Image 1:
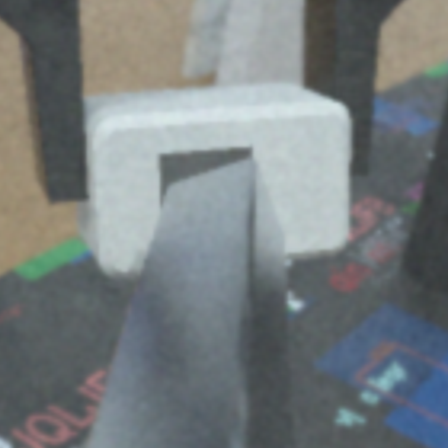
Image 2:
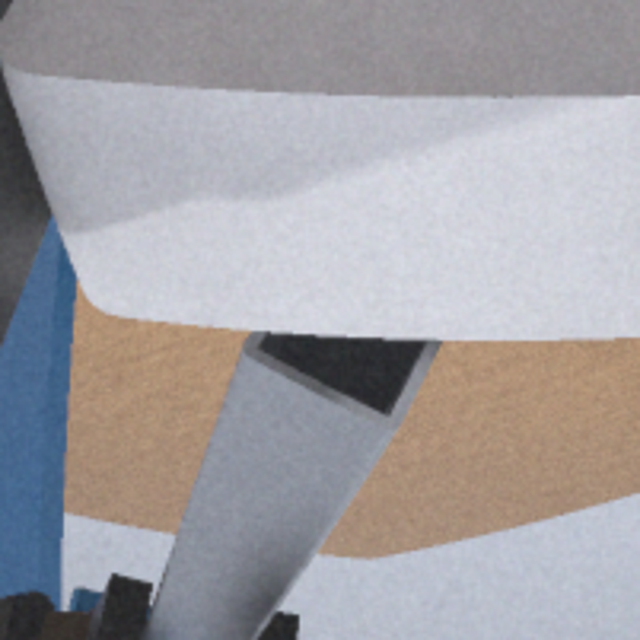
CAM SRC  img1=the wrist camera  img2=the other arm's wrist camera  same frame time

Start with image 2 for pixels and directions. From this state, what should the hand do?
Swing the grasped bar's back end 18° right and 5° to the near side, pivoting on its tip. Roll it 19° clockwise, as seen from its back end. Shift the grasped bar 2.0 mm right and 1.1 mm to the far side. Then slide it straight in.
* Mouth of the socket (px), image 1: (207, 196)
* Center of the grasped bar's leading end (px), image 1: (226, 214)
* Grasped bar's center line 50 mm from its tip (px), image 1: (211, 338)
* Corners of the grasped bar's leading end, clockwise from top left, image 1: (165, 186), (255, 155), (286, 242), (198, 271)
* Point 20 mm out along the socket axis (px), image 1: (241, 226)
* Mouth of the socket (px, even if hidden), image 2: (357, 195)
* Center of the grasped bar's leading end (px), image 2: (351, 333)
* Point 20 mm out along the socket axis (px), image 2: (375, 335)
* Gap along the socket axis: 17.5 mm
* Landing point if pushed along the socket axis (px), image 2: (332, 208)
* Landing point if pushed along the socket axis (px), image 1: (197, 189)
